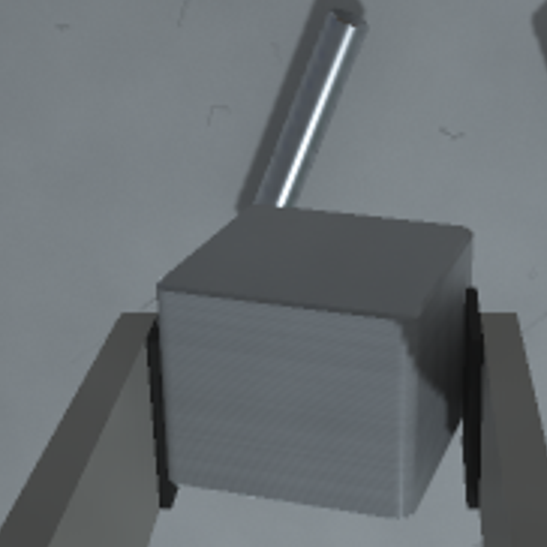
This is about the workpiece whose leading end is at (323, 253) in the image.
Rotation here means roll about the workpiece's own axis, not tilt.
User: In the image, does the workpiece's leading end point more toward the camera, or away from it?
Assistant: Toward
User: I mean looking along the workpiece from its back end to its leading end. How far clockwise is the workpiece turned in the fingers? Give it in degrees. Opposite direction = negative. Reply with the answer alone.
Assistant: -15
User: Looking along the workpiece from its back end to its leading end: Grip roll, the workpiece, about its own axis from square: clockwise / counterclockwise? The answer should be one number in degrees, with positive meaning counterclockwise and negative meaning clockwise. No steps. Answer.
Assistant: +15
